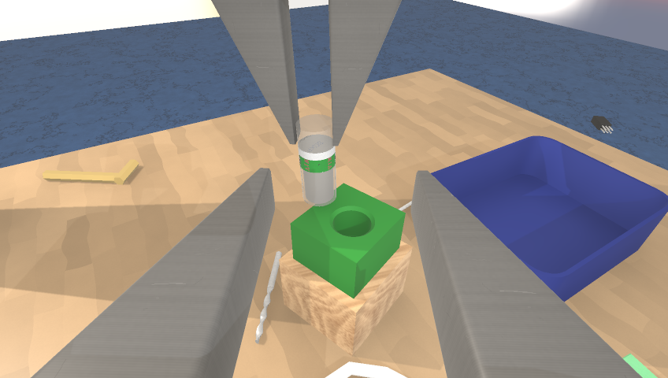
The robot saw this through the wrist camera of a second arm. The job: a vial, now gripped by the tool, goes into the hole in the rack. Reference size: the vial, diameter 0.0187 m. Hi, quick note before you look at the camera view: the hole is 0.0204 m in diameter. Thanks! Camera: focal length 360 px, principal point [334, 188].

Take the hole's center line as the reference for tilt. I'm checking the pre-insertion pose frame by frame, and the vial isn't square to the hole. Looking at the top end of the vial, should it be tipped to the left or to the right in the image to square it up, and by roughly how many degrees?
To the right, about 2°
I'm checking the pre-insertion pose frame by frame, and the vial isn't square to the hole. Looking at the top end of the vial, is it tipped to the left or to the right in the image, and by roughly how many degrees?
To the left, about 2°
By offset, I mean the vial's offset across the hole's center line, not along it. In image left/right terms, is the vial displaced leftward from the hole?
Yes
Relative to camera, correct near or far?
Near
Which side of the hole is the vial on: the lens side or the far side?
the far side
